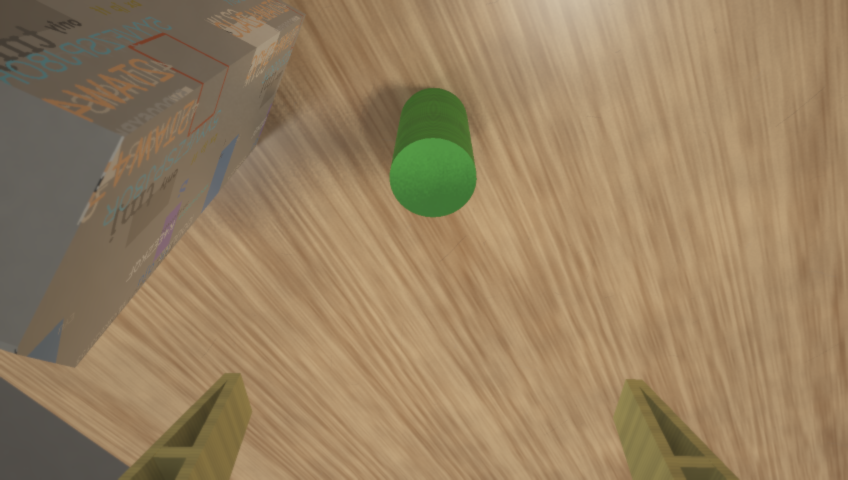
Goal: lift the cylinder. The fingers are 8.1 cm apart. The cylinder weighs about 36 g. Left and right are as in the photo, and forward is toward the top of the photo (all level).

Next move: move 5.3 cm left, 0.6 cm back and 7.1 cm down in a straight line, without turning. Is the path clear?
No
